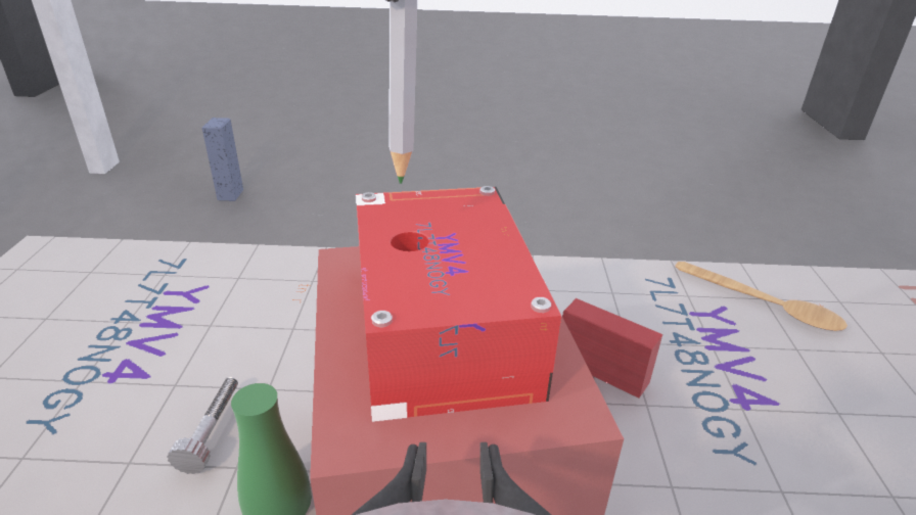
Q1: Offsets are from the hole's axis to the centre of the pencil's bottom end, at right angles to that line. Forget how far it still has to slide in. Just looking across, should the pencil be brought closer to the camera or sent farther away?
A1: farther away
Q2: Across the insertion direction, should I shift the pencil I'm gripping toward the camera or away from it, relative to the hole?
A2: I should shift it away from the camera.
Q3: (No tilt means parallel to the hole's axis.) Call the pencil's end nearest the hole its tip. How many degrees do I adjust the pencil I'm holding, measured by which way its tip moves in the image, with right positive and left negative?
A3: 2°
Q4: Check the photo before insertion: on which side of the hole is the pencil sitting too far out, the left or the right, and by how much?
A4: The left, 3 mm
